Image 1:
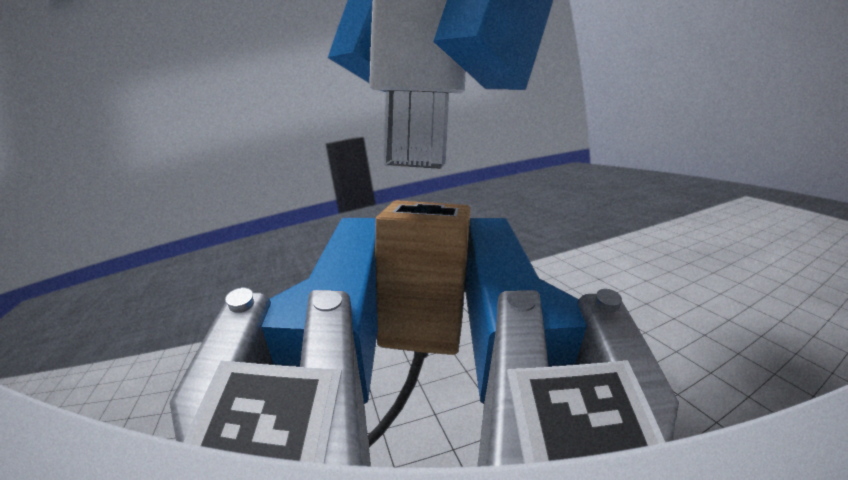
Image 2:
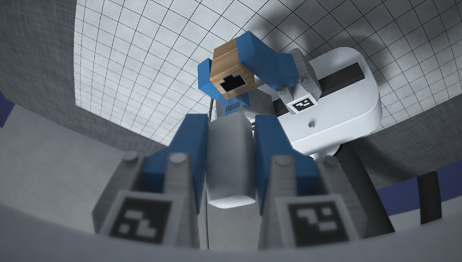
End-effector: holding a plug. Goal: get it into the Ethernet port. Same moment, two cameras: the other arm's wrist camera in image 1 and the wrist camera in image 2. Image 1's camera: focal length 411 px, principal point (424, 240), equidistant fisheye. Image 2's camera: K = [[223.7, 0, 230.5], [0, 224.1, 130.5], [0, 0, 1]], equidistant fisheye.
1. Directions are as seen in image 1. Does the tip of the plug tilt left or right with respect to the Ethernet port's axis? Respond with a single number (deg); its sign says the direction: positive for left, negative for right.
0
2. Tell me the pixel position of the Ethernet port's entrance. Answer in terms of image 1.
(426, 210)
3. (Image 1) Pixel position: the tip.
(415, 164)
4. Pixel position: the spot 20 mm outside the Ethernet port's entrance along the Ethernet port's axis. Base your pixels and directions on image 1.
(429, 114)
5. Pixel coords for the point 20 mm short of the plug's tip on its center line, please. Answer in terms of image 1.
(419, 66)
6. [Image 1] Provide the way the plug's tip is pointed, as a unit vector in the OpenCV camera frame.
[-0.04, 0.94, 0.34]
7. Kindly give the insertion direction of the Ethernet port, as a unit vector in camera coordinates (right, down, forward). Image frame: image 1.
[-0.03, 0.96, 0.29]
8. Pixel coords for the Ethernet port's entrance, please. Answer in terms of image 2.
(232, 83)
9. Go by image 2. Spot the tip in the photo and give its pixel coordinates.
(229, 99)
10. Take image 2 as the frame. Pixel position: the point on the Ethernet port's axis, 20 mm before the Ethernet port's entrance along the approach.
(232, 112)
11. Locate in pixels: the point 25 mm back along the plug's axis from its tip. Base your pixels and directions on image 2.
(230, 143)
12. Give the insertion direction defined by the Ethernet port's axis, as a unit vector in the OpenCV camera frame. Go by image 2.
[0.02, -0.80, 0.61]
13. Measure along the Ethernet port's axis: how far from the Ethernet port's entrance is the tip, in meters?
0.010 m
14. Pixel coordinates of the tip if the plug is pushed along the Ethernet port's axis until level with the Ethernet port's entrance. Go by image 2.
(229, 86)
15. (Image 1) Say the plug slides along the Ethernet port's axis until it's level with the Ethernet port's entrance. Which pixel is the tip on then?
(414, 210)
